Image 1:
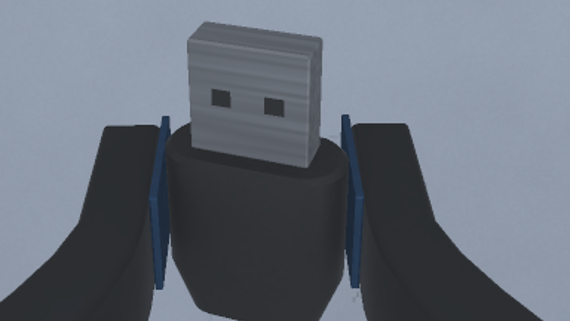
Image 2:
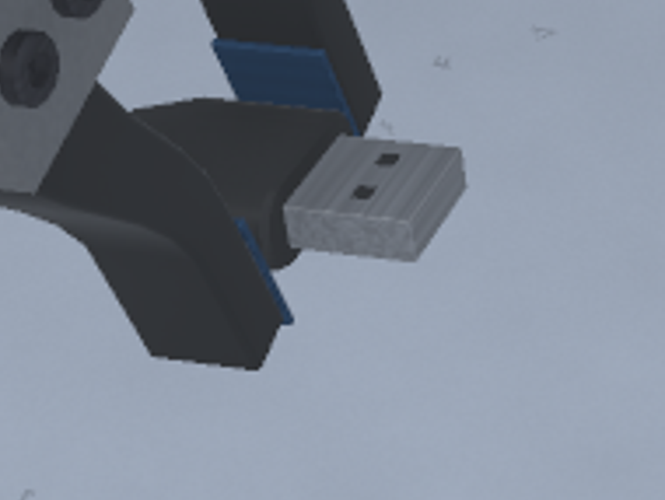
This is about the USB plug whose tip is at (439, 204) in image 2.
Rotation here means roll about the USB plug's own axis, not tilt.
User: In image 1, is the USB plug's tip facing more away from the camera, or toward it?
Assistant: toward
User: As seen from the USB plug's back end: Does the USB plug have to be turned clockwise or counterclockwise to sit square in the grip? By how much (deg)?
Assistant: clockwise, 19.0 degrees
